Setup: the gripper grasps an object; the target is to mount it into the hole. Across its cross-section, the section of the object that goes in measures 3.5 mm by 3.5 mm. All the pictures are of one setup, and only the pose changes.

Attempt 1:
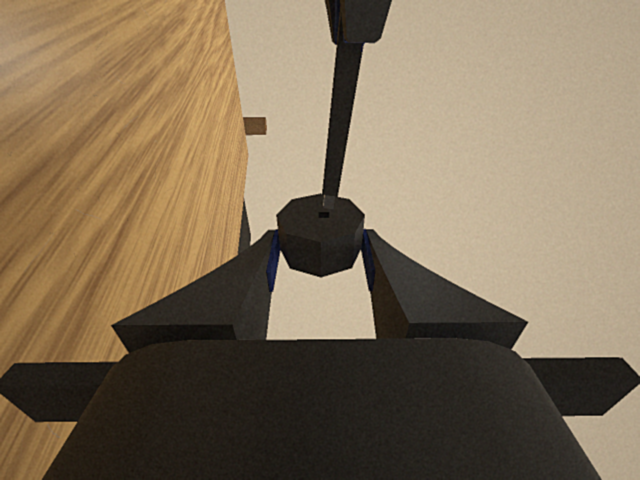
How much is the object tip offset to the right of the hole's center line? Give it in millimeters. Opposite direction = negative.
1.5
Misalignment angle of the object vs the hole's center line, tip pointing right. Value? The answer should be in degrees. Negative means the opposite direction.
-7
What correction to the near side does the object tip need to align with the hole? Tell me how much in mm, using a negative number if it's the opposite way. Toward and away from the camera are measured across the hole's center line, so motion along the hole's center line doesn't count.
0.0
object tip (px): (328,207)
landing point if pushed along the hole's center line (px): (328,214)
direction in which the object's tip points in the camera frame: [-0.12, 0.90, 0.41]

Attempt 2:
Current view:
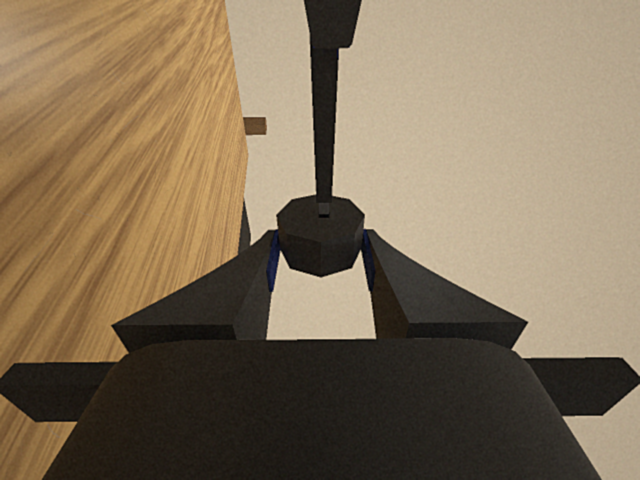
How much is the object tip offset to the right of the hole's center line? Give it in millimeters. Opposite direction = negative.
0.0
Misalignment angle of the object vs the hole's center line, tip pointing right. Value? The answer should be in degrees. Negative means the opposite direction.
0
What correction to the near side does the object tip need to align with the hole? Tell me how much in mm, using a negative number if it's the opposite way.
0.0
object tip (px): (323,211)
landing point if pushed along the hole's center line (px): (323,214)
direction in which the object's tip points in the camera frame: [0.00, 0.79, 0.62]

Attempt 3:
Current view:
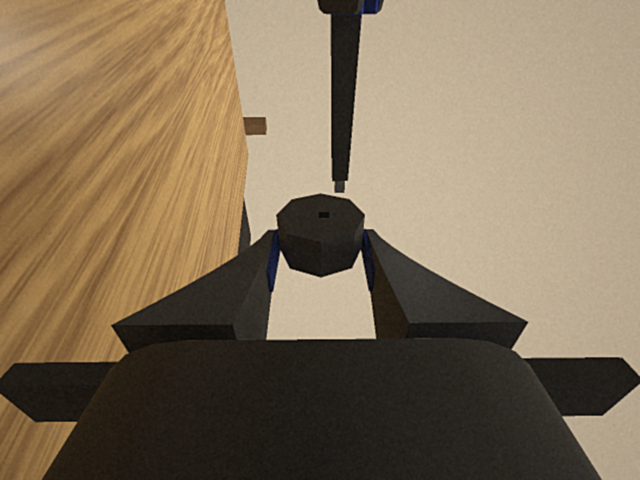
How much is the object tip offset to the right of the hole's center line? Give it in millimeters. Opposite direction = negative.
5.3
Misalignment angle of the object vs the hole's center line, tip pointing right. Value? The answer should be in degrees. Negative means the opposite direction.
0
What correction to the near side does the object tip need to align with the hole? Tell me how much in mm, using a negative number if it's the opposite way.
3.6
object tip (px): (339,190)
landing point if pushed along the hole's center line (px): (338,209)
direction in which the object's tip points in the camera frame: [0.00, 0.79, 0.62]
